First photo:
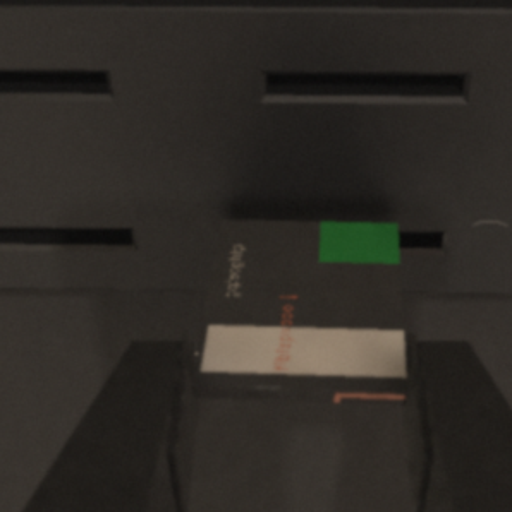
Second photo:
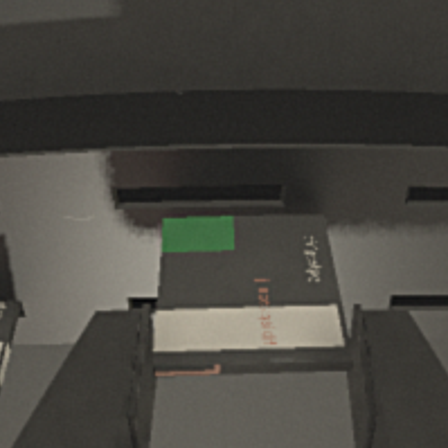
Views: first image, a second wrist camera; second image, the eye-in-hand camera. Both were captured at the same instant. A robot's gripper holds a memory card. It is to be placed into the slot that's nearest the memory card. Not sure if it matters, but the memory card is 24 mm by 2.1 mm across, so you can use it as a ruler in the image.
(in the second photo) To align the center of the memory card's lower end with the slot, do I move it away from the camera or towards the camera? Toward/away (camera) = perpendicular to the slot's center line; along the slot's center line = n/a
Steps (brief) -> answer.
The second photo: leading end at [243, 221], slot at [198, 196]
The first photo: leading end at [309, 227], slot at [356, 242]
Let g be the gap along the axis, d the offset away from the second photo's camera, and s the offset to the right in the second photo
s ≈ 6.8 mm
In the second photo it looks 3.3 mm out along the axis: 0.58 g + 0.81 d - 0.04 s = 3.3
In the first photo it looks -2.5 mm out along the axis: 0.54 g - 0.84 d - 0.11 s = -2.5
Solving: g = 1.7 mm, d = 3.2 mm
So: towards
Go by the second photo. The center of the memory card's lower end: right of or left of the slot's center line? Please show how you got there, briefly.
Leading end at [243, 221], slot at [198, 196]
Gap along the axis ≈ 1.7 mm
Pushed straight in, it lands at [243, 214]
Its miss has a component of 45.4 px right
Scale that way ≈ 6.66 px/mm
Offset = 45.4 / 6.66 = 6.8 mm
So: right
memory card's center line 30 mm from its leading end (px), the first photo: [299, 383]
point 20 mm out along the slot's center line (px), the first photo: [361, 330]
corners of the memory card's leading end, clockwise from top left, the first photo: [221, 218], [397, 222], [396, 235], [222, 231]
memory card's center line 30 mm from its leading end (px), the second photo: [252, 357]
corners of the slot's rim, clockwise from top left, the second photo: [116, 191], [281, 188], [280, 202], [118, 205]
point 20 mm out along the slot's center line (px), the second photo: [193, 285]
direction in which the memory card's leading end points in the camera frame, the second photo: [-0.04, -0.70, 0.71]
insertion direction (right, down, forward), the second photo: [-0.02, -0.75, 0.66]
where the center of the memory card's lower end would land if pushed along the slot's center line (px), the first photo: [309, 220]
